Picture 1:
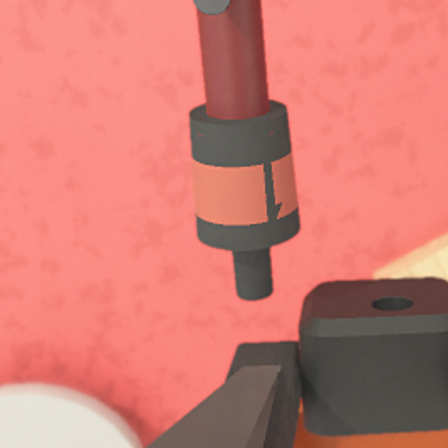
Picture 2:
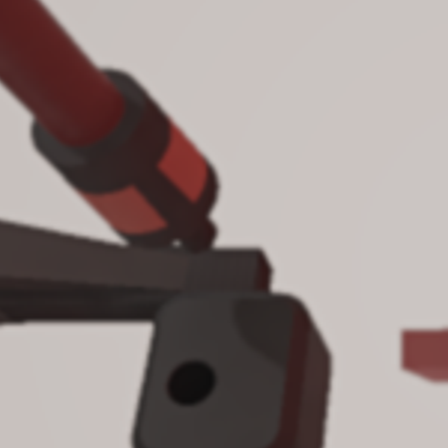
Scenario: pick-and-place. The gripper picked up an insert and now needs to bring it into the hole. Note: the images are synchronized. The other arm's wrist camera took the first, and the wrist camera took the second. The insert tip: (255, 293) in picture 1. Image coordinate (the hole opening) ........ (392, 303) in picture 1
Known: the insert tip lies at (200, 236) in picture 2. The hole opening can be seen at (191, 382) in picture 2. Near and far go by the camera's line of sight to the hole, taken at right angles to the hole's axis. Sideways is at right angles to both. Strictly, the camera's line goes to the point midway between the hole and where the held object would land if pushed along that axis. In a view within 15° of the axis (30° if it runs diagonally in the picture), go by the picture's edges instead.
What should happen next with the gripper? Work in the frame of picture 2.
Tilt the insert's tail end 5° right and 5° toward the camera, pivoting on its tip. Shift the insert 11.8 mm left and 14.9 mm toward the camera. Then push it straight in.
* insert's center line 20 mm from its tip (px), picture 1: (242, 157)
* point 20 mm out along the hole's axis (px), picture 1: (388, 166)
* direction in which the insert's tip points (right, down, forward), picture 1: [-0.01, 0.92, 0.38]
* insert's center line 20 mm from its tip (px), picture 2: (119, 149)
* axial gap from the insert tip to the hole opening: 2.7 mm
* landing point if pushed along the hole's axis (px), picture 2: (207, 246)
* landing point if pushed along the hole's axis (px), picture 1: (256, 311)
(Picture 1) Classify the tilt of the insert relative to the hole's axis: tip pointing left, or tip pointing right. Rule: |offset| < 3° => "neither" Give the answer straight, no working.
neither
